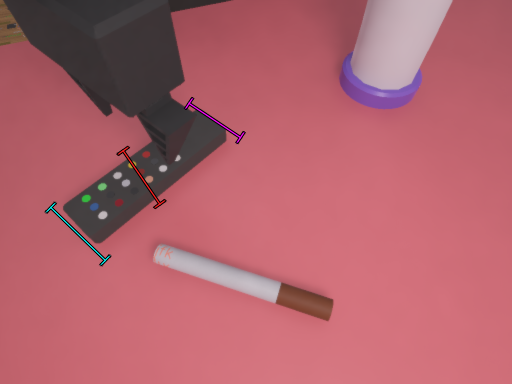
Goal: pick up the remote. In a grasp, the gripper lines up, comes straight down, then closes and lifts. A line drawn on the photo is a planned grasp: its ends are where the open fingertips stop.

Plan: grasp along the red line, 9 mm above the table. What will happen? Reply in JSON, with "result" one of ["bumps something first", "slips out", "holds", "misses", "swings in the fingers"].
{"result": "holds"}
